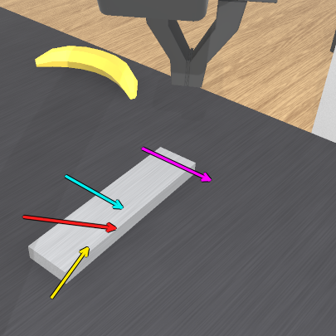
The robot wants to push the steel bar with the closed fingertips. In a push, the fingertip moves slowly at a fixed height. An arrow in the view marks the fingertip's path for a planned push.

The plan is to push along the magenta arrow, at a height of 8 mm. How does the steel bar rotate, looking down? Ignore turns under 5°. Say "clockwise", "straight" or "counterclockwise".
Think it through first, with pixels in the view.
The push goes from (142, 148) to (209, 179).
In the view, it goes mostly right.
The center of mass is at (119, 206).
The push's line passes above the center of mass.
Pushing right, above the center of mass, turns it clockwise.
Answer: clockwise
